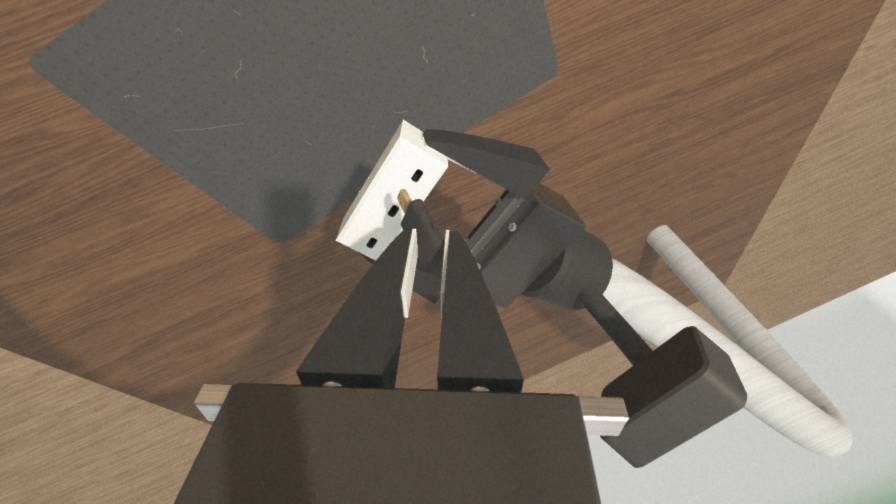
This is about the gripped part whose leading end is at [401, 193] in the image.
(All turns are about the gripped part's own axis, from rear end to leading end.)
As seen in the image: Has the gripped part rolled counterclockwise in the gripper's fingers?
no
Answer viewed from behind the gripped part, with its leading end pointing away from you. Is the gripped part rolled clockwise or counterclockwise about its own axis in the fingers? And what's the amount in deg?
26° clockwise
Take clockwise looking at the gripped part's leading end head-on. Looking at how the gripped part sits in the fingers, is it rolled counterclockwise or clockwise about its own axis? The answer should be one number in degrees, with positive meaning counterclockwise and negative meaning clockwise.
26
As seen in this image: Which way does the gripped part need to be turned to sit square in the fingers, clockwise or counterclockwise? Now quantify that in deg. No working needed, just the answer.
26° counterclockwise
